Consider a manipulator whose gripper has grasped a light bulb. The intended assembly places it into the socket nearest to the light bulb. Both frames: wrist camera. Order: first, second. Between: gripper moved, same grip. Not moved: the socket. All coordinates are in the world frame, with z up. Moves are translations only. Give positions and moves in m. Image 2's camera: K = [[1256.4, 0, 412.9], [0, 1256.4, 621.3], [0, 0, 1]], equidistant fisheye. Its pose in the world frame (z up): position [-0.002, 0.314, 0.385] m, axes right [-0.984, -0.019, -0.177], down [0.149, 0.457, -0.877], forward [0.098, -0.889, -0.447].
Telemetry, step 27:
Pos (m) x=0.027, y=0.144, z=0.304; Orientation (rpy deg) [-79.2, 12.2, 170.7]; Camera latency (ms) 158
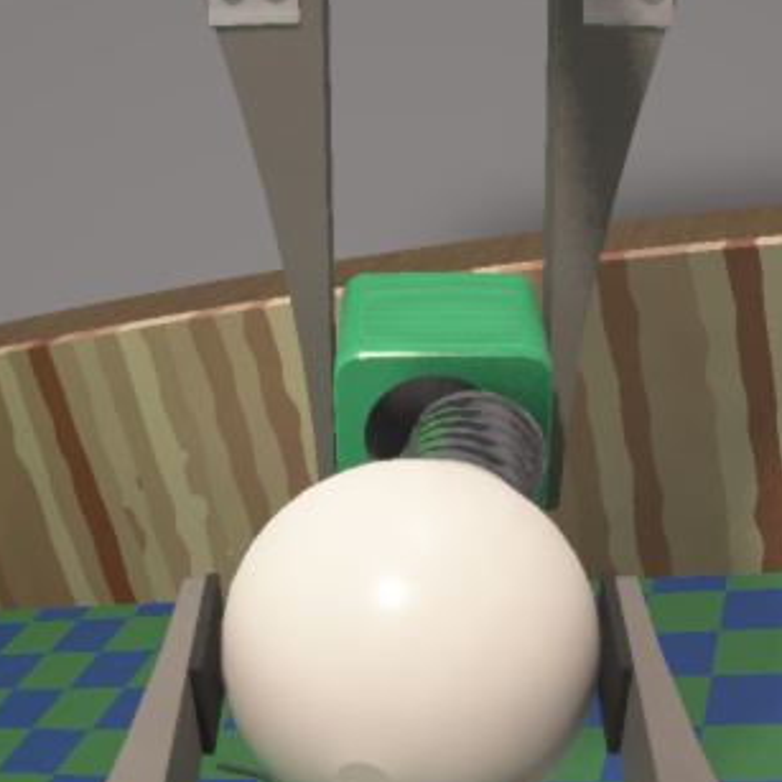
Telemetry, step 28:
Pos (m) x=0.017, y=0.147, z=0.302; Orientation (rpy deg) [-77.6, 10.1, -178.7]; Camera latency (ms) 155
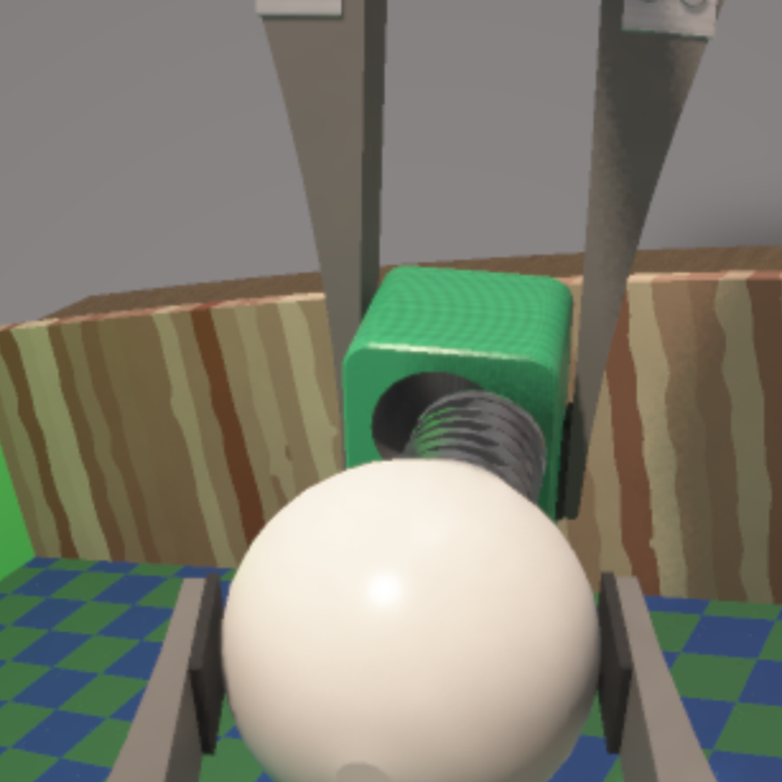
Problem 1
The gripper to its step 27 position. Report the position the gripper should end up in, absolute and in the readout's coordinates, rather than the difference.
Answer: x=0.027, y=0.144, z=0.304
